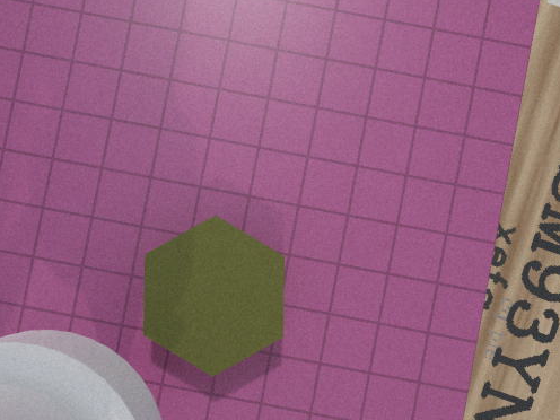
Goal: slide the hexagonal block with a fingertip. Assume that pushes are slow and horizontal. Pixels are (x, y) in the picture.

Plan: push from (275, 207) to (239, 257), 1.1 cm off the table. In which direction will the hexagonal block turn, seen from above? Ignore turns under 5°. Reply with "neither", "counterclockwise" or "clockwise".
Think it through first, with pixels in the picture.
In the picture, it goes mostly down.
The center of mass is at (215, 294).
The push's line passes through the center of mass.
Pushing down, through the center of mass, slides it with almost no turn.
Answer: neither
